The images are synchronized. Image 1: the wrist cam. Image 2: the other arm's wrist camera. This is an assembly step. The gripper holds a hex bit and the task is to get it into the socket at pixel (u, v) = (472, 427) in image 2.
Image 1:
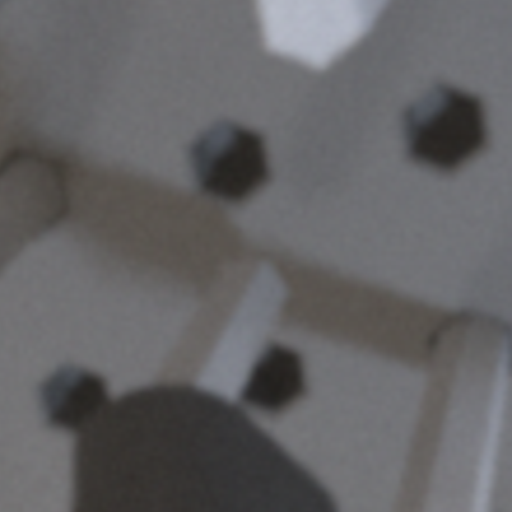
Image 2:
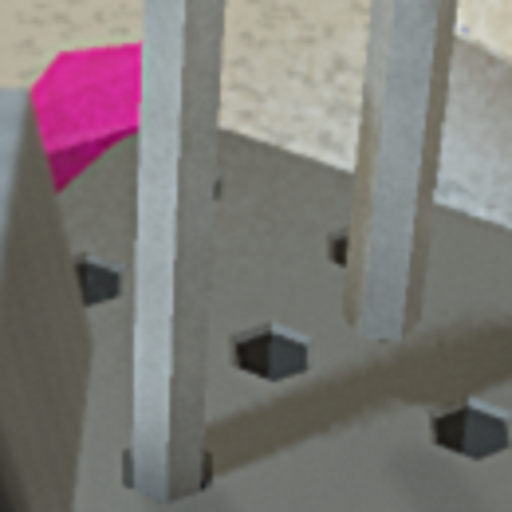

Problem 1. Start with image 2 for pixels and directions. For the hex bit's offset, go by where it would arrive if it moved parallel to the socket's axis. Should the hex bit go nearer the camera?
Yes
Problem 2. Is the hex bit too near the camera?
No
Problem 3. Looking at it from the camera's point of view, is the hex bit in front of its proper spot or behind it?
behind
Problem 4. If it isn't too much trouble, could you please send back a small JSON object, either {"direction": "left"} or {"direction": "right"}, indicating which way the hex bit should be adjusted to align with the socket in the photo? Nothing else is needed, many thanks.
{"direction": "right"}
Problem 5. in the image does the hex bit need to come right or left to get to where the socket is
right
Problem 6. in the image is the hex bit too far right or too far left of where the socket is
too far left
